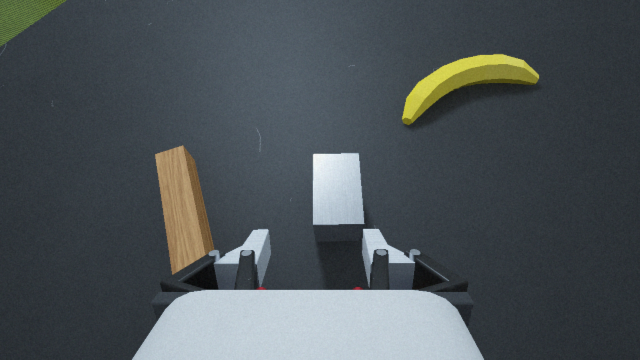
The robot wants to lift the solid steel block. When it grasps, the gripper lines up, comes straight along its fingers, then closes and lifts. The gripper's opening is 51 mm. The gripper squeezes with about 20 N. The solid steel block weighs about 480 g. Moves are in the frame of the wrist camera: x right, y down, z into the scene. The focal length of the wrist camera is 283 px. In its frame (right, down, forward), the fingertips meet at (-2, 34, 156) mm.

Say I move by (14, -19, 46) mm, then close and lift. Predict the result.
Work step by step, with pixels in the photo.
Open fingertips: (301, 200) and (372, 200)
Their height above the table: 20 mm
Way in: clear.
The fingers overlap it by 30 mm from their tips.
Width at the pads: 32 mm
Once gripped, the pads press on it head-on.
Weight: about 480 g
Center of mass: (336, 198)
The pads can hold that.
Answer: It's held firmly, and lifts cleanly.
